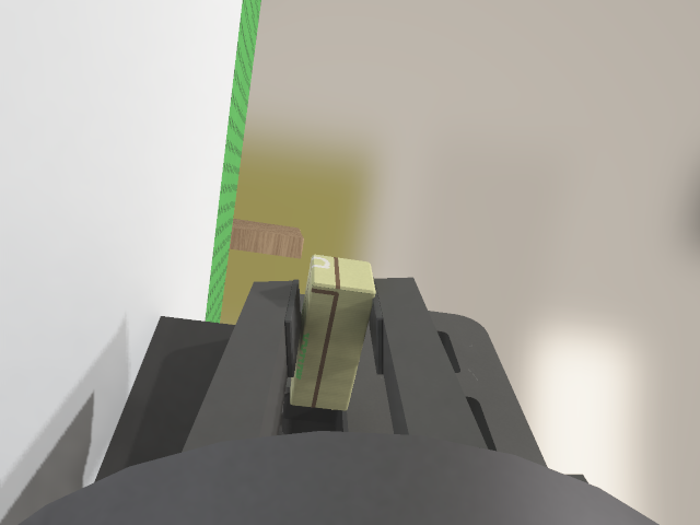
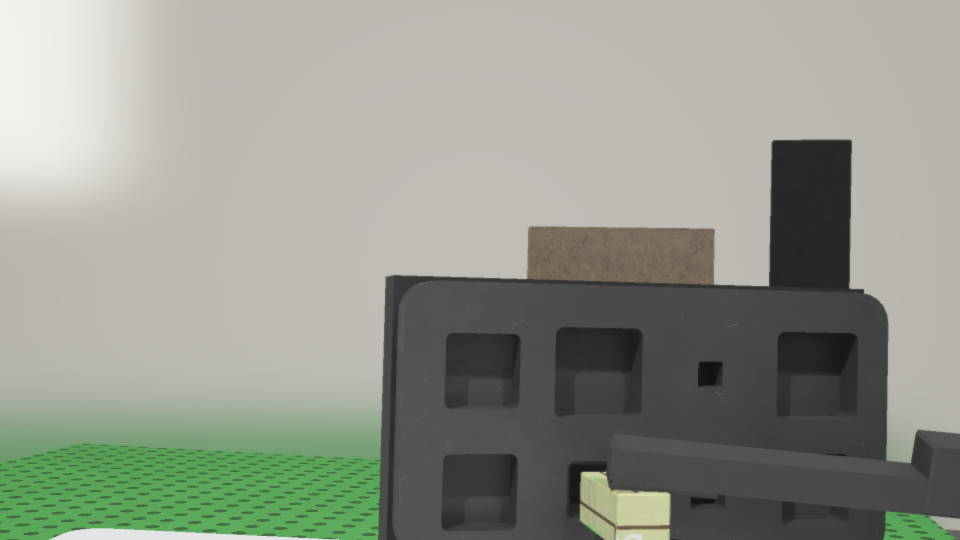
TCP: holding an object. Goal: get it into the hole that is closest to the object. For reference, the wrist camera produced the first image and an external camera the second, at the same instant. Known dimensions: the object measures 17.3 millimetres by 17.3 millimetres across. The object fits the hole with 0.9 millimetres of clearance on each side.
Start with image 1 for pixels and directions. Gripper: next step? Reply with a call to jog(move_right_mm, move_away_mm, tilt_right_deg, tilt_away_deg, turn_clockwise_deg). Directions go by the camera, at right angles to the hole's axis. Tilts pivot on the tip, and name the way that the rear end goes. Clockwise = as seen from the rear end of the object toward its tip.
jog(0.0, 0.0, 0, 0, 0)
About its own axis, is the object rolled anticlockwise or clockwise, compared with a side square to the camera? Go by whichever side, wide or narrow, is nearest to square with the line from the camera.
anticlockwise
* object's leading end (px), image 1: [318, 390]
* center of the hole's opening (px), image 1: [313, 412]
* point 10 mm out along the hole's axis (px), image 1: [318, 388]
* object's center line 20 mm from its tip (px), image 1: [329, 337]
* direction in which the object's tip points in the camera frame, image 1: [-0.18, 0.86, 0.47]
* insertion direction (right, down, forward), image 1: [-0.18, 0.86, 0.47]
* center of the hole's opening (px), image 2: [596, 491]
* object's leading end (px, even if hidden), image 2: [603, 496]
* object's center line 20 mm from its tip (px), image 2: [621, 507]
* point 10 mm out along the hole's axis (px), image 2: [604, 496]
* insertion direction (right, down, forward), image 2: [-0.18, 0.02, 0.98]
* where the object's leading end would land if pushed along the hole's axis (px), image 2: [596, 491]
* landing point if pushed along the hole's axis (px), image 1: [313, 412]
